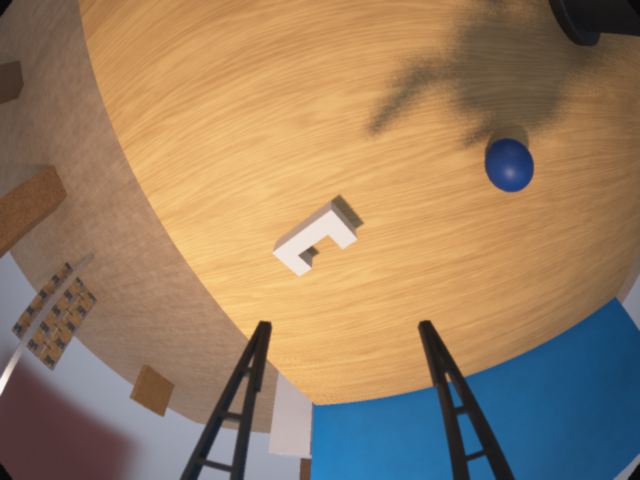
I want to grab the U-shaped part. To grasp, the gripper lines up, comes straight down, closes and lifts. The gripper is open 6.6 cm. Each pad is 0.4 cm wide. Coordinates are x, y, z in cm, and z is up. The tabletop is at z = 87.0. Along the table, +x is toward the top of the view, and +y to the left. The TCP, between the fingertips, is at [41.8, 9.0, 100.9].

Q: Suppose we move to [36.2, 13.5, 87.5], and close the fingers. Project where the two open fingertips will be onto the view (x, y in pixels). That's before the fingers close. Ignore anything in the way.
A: [259, 248] and [323, 249]

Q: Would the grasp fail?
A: No.

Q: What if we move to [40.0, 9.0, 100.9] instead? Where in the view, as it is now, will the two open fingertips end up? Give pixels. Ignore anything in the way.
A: [277, 344] and [408, 344]

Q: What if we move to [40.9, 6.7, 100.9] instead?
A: [325, 337] and [454, 330]

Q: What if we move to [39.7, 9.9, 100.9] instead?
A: [261, 346] and [390, 348]

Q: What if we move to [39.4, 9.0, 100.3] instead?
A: [280, 341] and [402, 341]

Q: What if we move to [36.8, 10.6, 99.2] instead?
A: [262, 346] and [365, 349]

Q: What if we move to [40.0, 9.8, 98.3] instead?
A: [270, 305] and [385, 307]

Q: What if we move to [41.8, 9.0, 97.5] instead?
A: [282, 273] and [402, 274]

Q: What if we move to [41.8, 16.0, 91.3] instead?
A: [210, 218] and [289, 218]
